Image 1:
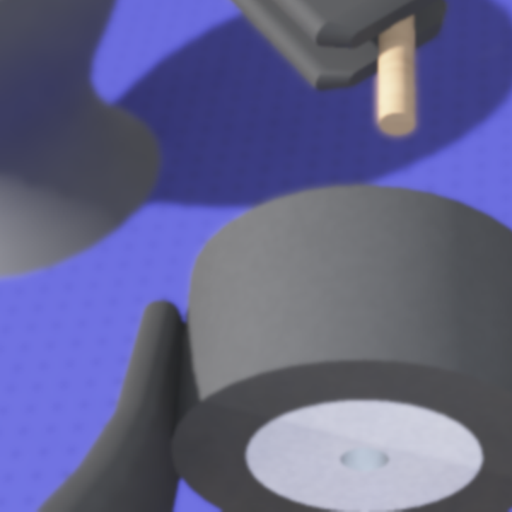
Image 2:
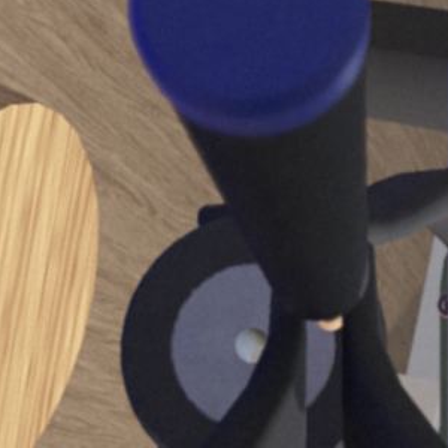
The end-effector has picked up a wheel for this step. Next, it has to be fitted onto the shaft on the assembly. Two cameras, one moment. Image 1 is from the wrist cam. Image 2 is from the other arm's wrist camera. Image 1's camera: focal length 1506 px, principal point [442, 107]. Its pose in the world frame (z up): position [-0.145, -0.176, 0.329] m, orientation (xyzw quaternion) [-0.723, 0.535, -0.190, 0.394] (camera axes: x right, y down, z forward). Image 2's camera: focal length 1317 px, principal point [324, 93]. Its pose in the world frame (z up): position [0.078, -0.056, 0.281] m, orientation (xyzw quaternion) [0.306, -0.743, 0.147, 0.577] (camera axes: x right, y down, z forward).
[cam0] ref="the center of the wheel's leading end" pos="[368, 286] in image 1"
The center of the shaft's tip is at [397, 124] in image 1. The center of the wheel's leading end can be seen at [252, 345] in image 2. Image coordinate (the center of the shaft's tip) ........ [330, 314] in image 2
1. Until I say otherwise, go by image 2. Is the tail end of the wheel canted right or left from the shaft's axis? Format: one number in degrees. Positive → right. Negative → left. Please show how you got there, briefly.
Leading end at [252, 345]
10 mm back along its center line: [260, 353]
If it were straight, that would be at [259, 352]
The difference has a component of 1.3 px right
At about 7.81 px/mm, that's 1.3 / 7.81 = 0.2 mm
Its tail end leans asin(0.2 / 10) = 1° that way, so its leading end points left
Final answer: +1
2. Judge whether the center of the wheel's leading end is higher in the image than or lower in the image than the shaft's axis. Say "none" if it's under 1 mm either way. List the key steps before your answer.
Leading end at [252, 345], shaft at [330, 314]
Gap along the axis ≈ 11.5 mm
Pushed straight on, it lands at [243, 335]
Its miss has a component of 20.1 px down in the image
Scale that way ≈ 9.03 px/mm
Offset = 20.1 / 9.03 = 2.2 mm
Final answer: Lower
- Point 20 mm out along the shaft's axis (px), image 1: [398, 309]
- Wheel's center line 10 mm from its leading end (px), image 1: [366, 381]
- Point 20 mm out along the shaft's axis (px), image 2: [334, 333]
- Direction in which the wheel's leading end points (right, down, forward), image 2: [-0.05, -0.29, -0.96]
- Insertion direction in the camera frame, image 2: [-0.03, -0.28, -0.96]
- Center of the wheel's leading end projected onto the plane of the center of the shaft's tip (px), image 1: [369, 185]
